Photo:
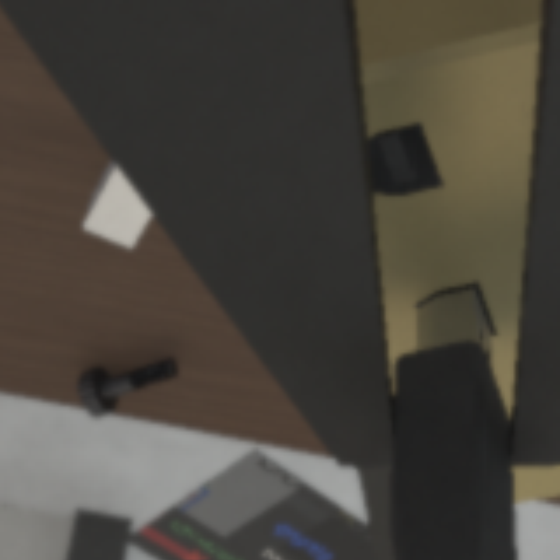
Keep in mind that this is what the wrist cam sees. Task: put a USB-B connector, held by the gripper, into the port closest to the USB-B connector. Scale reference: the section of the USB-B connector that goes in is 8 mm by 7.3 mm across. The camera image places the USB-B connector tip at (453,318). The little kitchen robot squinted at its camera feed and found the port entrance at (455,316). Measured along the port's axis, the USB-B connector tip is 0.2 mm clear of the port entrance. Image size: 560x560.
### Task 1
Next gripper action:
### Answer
It's lined up and straight, so guide it straight in.
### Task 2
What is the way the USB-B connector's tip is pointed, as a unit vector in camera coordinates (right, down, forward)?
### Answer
[0.00, -0.79, 0.61]
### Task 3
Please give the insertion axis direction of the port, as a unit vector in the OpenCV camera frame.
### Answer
[0.00, -0.79, 0.61]
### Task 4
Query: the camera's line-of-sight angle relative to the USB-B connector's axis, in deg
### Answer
42
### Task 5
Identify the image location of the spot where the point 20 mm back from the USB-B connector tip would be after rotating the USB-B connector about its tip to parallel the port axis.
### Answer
(454,442)
